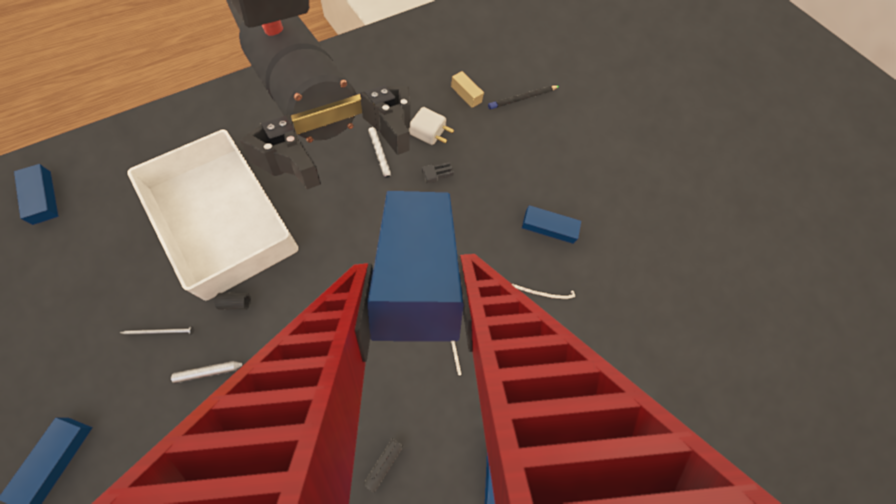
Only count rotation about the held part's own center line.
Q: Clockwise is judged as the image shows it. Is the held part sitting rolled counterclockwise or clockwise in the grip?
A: clockwise
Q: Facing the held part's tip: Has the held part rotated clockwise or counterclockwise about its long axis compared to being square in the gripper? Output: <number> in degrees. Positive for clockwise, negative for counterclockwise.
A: -7
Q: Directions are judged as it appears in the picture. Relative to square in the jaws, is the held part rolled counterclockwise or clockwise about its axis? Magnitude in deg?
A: clockwise, 7 degrees
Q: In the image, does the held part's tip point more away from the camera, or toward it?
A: away
